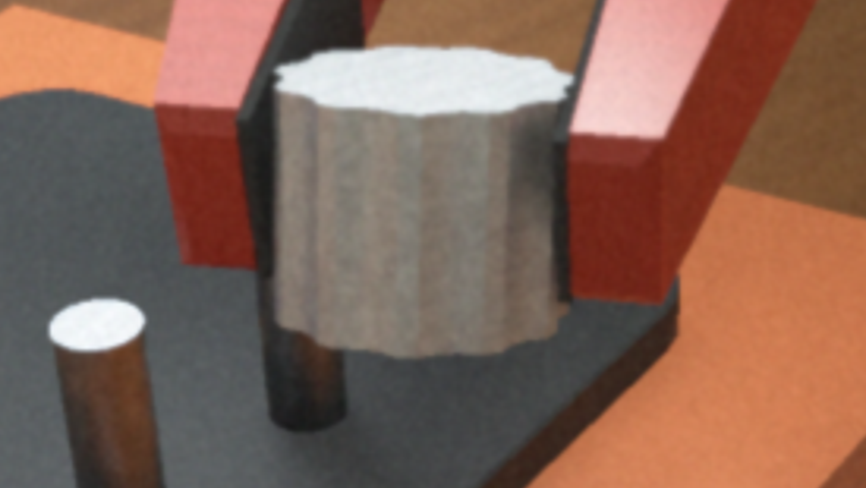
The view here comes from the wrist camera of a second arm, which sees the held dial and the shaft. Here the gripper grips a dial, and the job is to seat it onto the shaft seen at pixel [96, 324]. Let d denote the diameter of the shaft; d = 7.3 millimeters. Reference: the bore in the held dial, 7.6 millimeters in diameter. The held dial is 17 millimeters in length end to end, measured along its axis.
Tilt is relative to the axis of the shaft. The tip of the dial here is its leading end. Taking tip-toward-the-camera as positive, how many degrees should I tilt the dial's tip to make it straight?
-13 degrees
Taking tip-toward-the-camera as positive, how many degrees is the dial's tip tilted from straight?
13 degrees
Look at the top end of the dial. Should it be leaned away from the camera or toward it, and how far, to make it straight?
Toward the camera, 13 degrees
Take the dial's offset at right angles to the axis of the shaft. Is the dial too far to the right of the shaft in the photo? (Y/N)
Y
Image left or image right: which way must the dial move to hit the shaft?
Image left
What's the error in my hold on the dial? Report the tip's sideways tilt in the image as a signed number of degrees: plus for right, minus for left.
-5°
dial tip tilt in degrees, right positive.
-5
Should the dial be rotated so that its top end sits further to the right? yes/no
no
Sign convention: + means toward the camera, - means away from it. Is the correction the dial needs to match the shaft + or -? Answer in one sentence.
The correction is -.
